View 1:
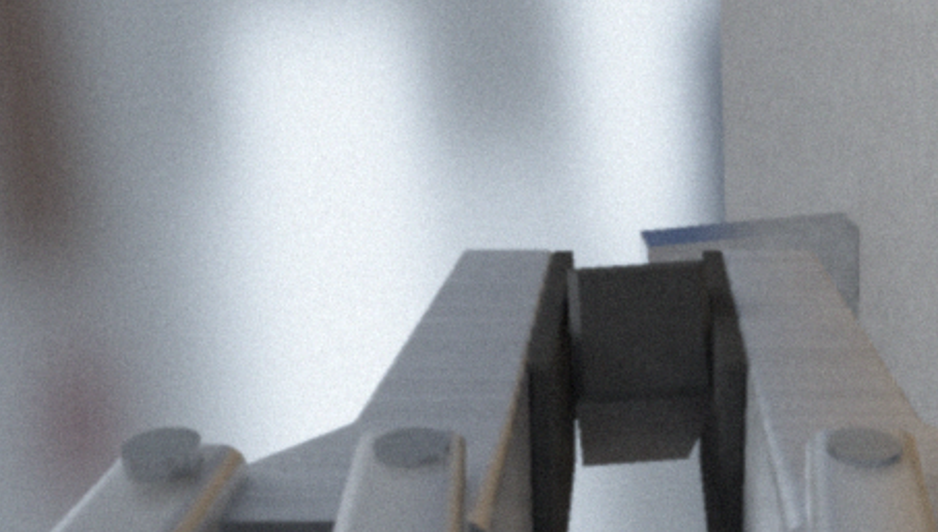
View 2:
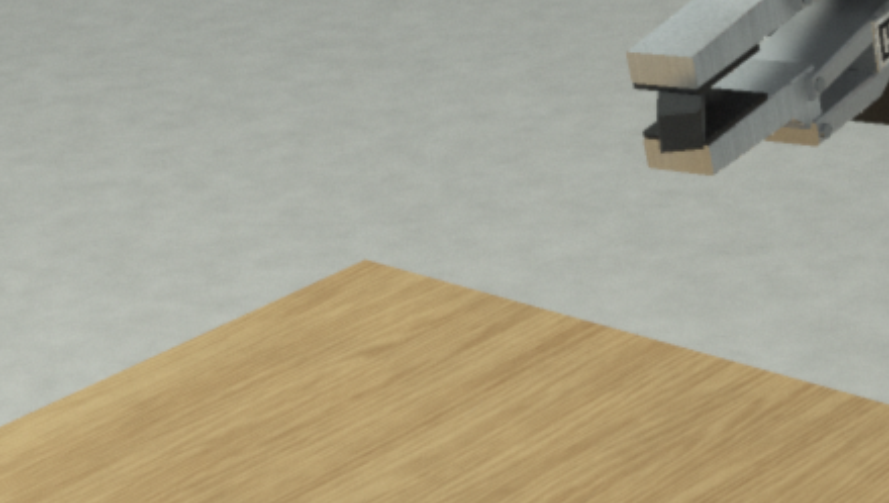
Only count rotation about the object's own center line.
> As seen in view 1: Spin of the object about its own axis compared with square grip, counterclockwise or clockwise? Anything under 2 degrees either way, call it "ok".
Counterclockwise
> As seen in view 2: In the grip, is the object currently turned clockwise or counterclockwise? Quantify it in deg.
4 degrees clockwise
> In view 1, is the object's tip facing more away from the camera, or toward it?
Away
